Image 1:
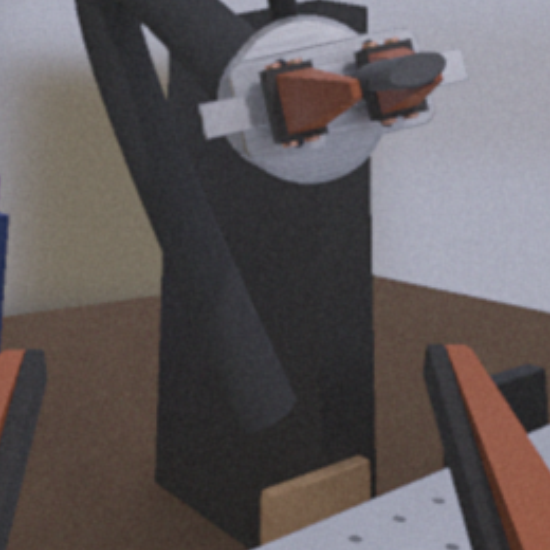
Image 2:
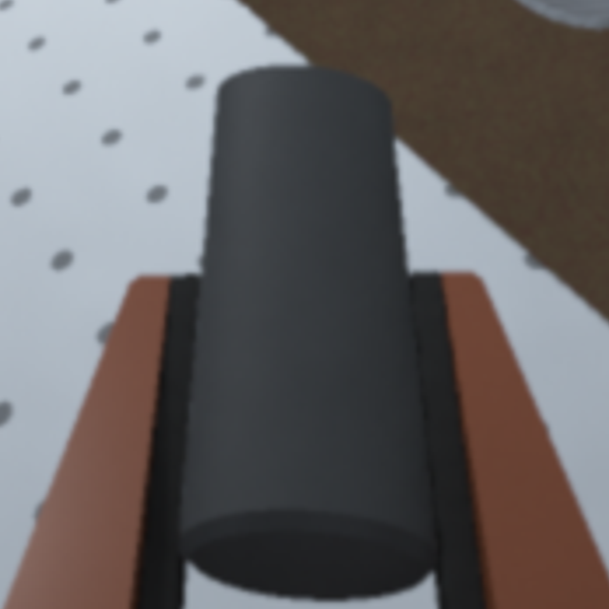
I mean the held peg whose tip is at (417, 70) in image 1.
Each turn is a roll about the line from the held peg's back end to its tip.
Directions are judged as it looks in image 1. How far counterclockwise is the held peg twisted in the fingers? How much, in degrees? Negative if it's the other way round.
8
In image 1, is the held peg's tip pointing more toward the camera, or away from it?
Toward
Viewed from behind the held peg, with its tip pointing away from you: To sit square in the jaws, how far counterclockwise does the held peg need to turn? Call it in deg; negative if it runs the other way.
8
